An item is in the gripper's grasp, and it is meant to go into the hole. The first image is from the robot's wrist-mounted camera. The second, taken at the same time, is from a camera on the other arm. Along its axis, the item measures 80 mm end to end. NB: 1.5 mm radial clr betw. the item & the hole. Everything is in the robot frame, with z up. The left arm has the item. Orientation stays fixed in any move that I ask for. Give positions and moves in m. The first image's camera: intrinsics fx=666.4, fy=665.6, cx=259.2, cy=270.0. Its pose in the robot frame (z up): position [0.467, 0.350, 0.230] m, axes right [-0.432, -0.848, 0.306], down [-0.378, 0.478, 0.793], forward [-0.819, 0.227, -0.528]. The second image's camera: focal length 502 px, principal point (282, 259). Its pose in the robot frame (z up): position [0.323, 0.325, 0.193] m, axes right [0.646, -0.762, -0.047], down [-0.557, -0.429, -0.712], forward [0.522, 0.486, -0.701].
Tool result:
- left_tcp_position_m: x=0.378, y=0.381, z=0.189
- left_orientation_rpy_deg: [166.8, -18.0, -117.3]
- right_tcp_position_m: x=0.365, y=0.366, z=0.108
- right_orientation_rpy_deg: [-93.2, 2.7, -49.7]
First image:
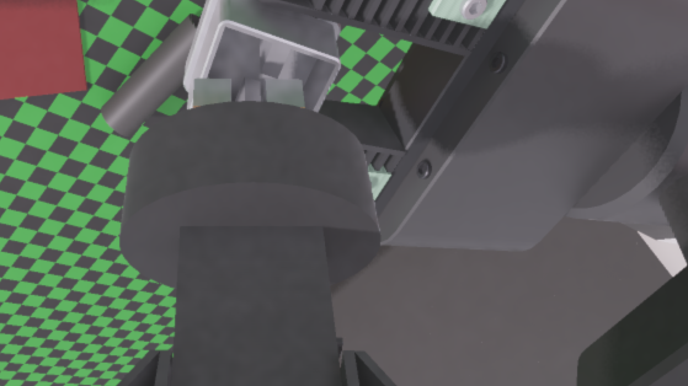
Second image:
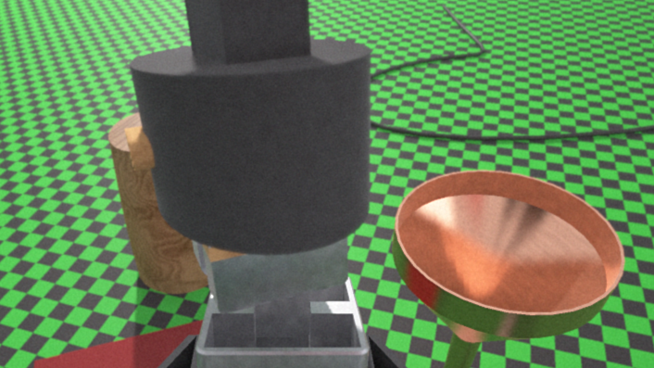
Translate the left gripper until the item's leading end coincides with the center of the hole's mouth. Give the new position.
x=0.377, y=0.376, z=0.184
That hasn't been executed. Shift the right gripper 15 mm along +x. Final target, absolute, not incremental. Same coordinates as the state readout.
x=0.380, y=0.366, z=0.108
